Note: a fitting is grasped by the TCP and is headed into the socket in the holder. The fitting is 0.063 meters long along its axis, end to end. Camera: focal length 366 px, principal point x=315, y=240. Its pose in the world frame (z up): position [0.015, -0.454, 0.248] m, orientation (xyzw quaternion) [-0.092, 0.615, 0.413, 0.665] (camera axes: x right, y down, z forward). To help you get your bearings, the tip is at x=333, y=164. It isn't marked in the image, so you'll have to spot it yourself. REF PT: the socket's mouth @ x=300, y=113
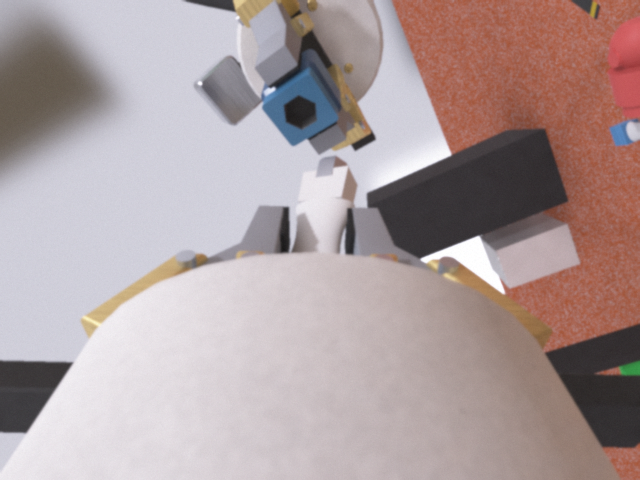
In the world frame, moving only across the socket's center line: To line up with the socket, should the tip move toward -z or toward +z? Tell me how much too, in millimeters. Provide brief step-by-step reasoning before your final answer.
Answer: Move to the right ≈ -12.6 mm, along [-0.11, 0.46, -0.88]
Move further from the camera ≈ -5.5 mm, along [0.06, 0.89, 0.45]
z: -12.6 × -0.88 + -5.5 × 0.45 = 8.6 mm
Final answer: 8.6 mm +z

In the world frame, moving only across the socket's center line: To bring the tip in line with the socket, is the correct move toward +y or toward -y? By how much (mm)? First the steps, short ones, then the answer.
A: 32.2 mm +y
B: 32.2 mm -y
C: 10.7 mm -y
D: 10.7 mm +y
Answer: Move to the right ≈ -12.6 mm, along [-0.11, 0.46, -0.88]
Move further from the camera ≈ -5.5 mm, along [0.06, 0.89, 0.45]
y: -12.6 × 0.46 + -5.5 × 0.89 = -10.7 mm
Final answer: C

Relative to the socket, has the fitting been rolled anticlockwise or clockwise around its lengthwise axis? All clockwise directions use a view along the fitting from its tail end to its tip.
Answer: clockwise

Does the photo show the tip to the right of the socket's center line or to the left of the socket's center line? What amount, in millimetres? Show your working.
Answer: Tip at x=333, y=164, socket at x=300, y=113
Gap along the axis ≈ 26.3 mm
Pushed straight in, it lands at x=332, y=127
Its miss has a component of 32.4 px to the right
Scale that way ≈ 2.56 px/mm
Offset = 32.4 / 2.56 = 12.7 mm
Final answer: 12.7 mm right

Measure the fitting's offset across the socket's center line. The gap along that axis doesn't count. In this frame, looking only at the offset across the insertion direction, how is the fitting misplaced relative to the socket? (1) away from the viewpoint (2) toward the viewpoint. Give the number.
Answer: 1

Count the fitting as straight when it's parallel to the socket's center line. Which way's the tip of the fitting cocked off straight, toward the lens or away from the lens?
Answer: Toward

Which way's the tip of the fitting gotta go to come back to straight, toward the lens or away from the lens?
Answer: Away

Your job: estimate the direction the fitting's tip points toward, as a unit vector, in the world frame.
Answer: [0.90, -0.17, -0.39]

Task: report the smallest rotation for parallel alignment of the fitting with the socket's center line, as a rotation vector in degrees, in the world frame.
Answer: [1, -16, 10]

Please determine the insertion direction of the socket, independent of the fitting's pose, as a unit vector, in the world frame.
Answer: [0.99, 0.00, -0.13]

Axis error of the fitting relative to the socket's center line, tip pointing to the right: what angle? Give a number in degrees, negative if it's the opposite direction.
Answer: +10
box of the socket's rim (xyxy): [284, 96, 315, 128]
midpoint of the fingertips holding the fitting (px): x=317, y=226
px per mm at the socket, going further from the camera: 2.5
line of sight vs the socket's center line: 26°
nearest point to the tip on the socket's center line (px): x=296, y=149
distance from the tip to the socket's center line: 13.8 mm
